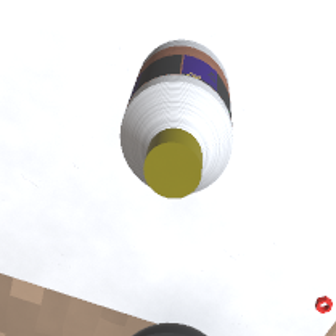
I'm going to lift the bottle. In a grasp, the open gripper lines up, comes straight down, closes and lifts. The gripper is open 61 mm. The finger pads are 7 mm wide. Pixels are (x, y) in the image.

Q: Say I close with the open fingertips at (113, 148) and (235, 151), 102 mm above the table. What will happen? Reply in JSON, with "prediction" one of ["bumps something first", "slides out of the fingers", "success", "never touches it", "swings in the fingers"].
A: {"prediction": "success"}
